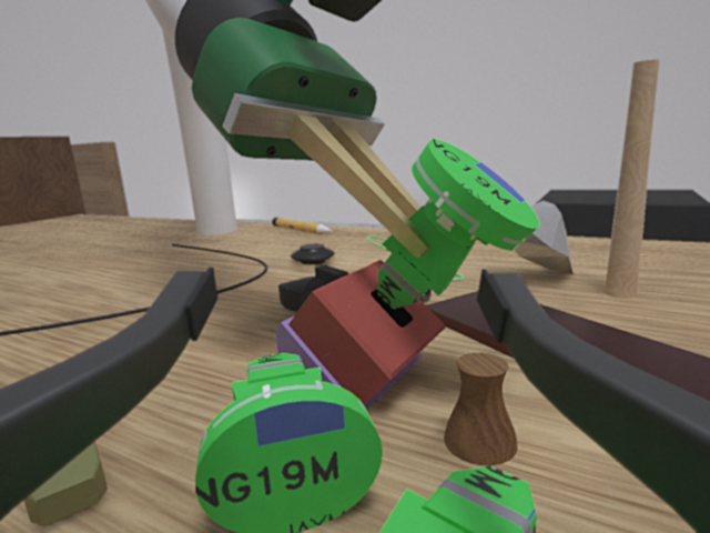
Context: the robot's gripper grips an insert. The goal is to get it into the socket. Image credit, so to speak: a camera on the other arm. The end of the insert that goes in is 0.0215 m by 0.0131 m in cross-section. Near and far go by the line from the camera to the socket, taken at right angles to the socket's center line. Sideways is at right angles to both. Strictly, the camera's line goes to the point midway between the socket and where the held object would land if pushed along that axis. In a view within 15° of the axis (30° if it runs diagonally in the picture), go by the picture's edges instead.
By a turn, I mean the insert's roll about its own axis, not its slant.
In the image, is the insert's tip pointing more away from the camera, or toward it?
away

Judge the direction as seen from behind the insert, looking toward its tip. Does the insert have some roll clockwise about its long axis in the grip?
no

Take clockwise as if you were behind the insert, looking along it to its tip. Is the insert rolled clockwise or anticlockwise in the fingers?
anticlockwise

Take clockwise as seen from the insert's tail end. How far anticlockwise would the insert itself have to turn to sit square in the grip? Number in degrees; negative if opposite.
-11
